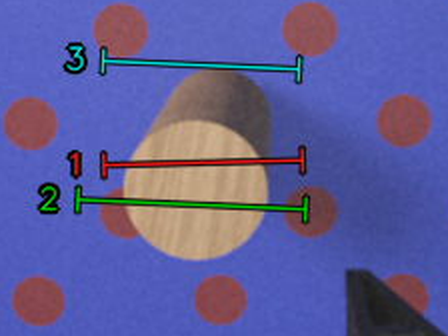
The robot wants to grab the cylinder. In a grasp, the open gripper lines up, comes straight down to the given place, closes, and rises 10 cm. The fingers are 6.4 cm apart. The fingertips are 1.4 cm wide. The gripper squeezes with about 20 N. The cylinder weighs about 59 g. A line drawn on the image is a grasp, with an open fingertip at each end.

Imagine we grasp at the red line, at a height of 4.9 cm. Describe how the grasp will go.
It's held firmly, and lifts cleanly.
